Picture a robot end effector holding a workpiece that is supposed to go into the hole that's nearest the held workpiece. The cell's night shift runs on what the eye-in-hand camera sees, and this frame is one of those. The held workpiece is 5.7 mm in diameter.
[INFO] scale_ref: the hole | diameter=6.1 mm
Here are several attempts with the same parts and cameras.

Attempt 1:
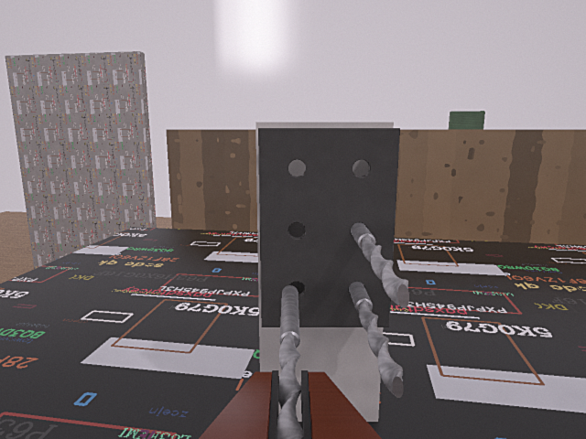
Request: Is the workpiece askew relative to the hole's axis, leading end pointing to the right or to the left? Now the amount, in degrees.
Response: 0 deg

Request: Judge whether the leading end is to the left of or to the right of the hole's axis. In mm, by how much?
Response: 2.5 mm left
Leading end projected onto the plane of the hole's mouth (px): (289, 288)

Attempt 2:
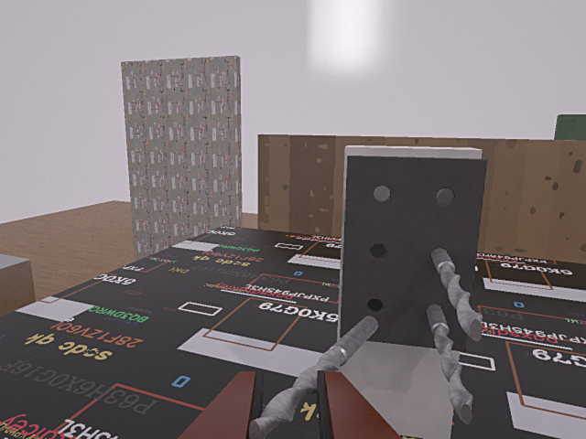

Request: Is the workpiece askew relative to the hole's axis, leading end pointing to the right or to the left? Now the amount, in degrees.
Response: 14 deg right

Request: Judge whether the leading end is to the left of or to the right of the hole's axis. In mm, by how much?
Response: 1.5 mm left
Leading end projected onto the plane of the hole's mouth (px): (371, 303)
